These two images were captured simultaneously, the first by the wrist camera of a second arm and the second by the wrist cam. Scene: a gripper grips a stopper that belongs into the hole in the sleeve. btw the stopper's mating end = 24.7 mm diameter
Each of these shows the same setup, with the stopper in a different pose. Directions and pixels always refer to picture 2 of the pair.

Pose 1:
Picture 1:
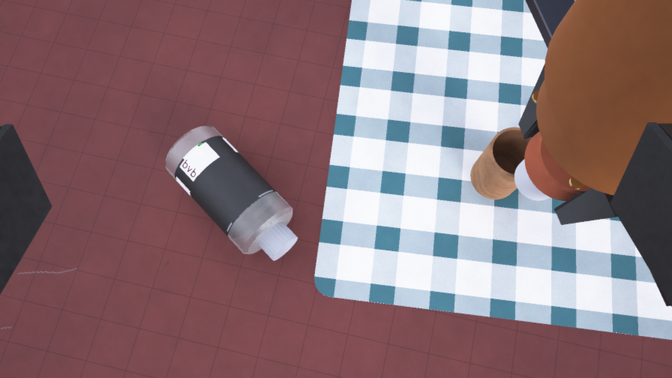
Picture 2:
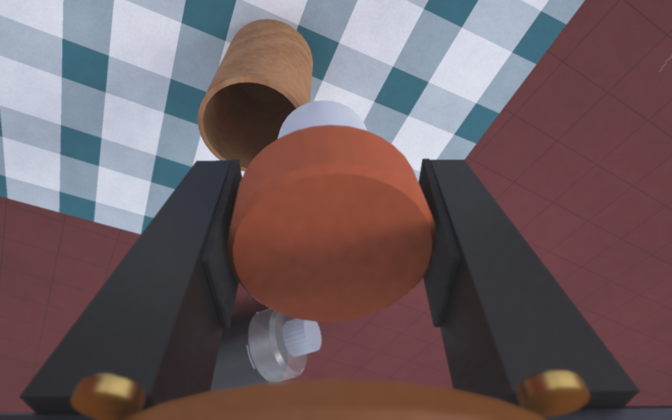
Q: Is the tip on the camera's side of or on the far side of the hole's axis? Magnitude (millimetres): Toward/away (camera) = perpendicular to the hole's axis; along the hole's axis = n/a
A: 3.7 mm to the camera's side

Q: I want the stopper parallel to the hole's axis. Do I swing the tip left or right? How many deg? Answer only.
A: 2° right

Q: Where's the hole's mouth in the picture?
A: (253, 129)

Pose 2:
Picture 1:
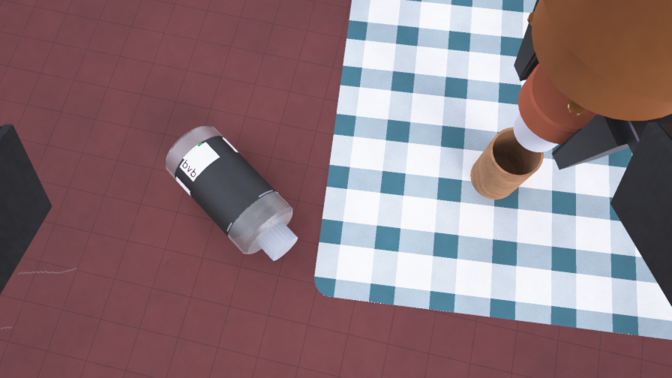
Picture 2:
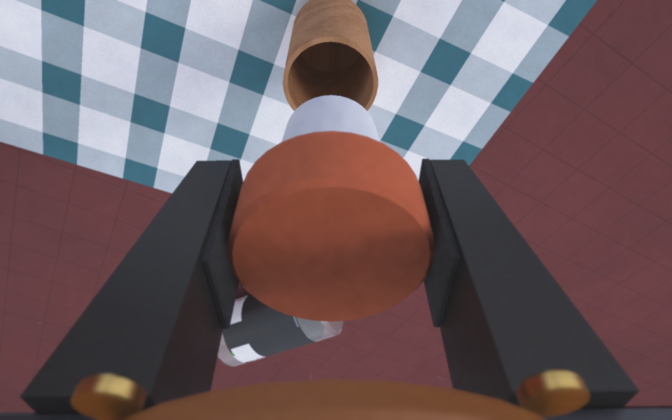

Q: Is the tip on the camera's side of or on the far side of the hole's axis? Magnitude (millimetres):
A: 0.0 mm

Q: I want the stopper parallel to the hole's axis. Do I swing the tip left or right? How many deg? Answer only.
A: 0°

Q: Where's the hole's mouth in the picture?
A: (330, 85)

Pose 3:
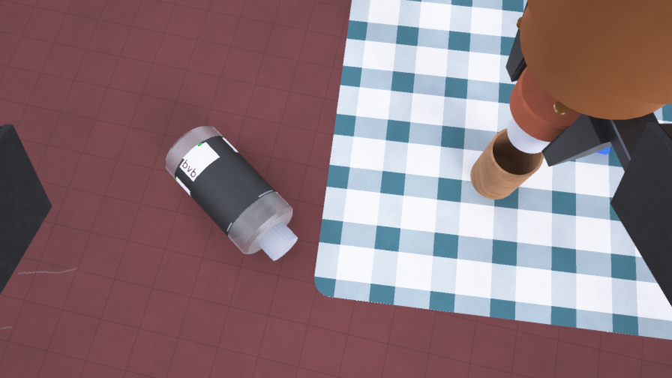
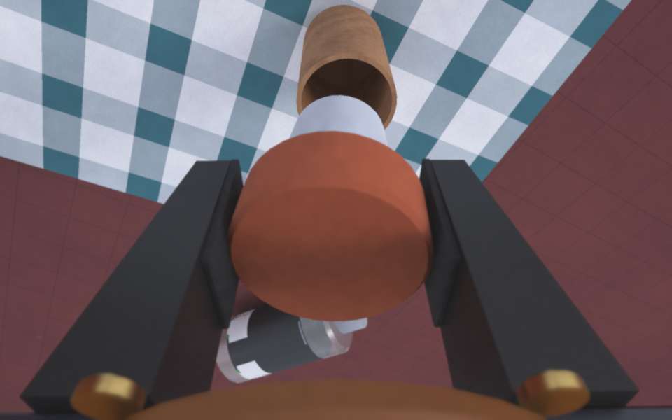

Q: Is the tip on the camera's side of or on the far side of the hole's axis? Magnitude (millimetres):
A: 1.1 mm to the camera's side

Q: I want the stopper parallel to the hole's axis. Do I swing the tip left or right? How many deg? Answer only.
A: 3° left

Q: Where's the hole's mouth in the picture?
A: (346, 103)

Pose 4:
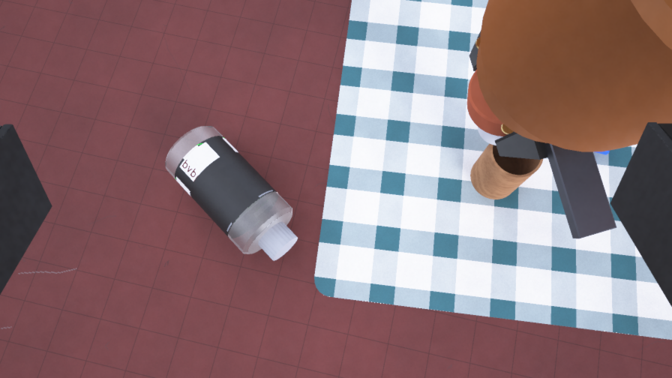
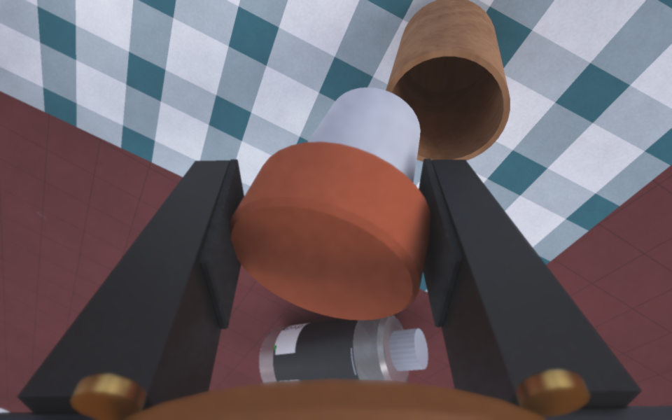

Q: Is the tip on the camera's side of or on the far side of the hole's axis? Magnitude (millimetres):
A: 5.4 mm to the far side

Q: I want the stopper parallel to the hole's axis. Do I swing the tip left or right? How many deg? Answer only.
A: 4° left

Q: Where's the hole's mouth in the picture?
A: (443, 112)

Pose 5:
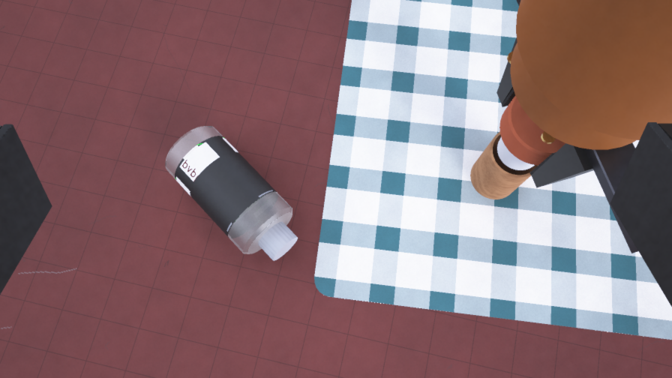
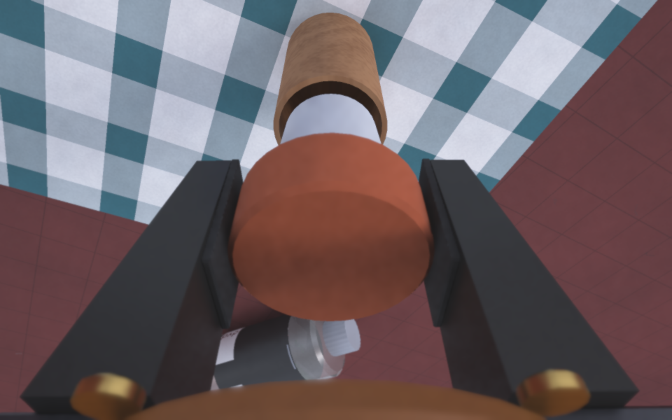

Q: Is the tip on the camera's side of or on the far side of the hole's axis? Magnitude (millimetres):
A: 0.1 mm to the far side

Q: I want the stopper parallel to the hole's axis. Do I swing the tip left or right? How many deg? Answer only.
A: 0°

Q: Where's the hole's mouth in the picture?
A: (330, 129)

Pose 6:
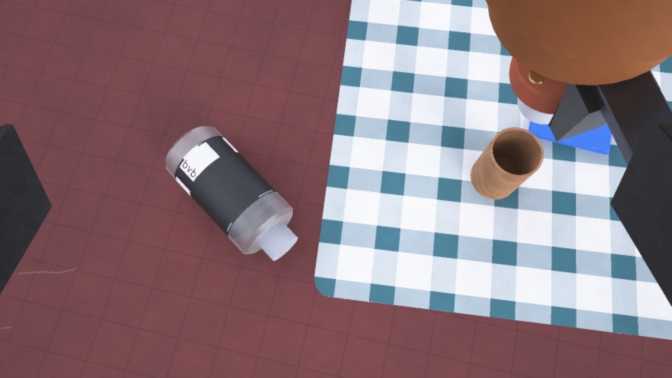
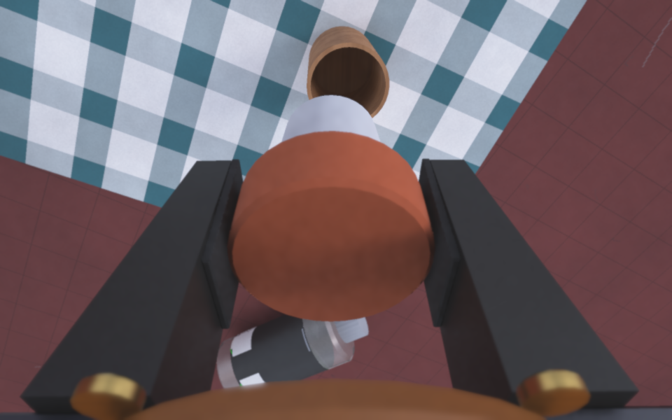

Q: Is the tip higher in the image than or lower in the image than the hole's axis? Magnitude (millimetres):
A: 0.7 mm lower

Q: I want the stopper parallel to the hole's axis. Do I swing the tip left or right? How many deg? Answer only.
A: 2° left

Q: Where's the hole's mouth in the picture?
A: (348, 86)
